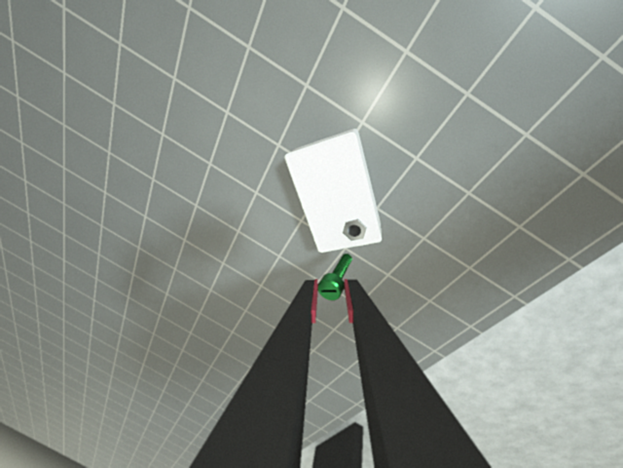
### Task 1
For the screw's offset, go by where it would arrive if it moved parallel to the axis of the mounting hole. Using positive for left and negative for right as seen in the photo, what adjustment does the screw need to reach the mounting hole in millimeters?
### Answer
-2 mm

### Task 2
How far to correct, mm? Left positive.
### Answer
-2 mm

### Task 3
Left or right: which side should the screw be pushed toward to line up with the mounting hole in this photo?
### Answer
right

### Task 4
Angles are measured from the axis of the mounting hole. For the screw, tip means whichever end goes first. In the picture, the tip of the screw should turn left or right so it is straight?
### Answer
left

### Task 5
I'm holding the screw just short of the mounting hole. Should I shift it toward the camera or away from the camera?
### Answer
I should shift it toward the camera.

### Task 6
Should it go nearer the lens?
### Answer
Yes

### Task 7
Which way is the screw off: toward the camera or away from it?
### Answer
Away from the camera, 20 mm.
